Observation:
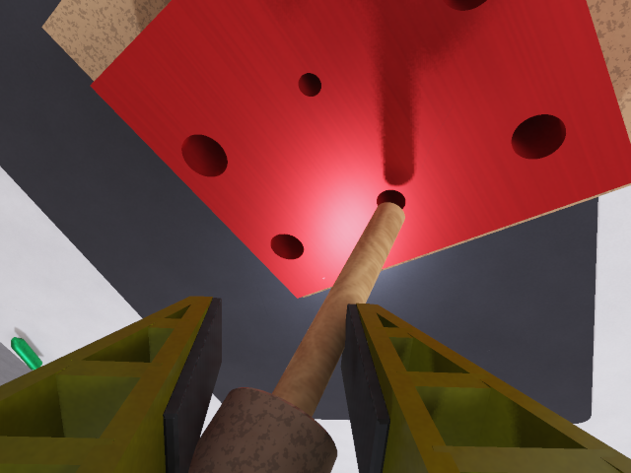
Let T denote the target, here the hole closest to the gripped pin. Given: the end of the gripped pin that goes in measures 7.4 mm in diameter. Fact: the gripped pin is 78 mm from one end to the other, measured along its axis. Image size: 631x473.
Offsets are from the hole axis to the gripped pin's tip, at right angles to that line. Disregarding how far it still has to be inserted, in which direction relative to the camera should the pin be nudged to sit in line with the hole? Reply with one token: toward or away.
away

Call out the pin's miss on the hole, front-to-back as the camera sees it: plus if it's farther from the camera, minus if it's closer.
-2 mm

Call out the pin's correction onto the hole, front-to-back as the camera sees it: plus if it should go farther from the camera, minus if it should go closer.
+2 mm

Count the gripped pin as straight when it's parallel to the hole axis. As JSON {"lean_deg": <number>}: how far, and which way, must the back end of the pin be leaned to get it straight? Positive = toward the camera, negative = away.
{"lean_deg": 2}

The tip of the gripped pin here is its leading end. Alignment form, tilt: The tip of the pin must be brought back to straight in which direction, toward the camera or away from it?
The tip must be brought back 2° away from the camera.

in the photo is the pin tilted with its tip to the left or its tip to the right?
right

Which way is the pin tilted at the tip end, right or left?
Right

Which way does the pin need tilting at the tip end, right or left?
Left
